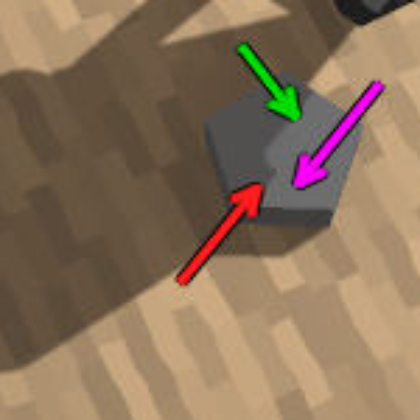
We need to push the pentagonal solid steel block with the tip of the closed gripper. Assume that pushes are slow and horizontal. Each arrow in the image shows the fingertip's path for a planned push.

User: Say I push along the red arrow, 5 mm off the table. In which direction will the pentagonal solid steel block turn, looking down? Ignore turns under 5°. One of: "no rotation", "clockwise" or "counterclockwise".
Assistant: no rotation
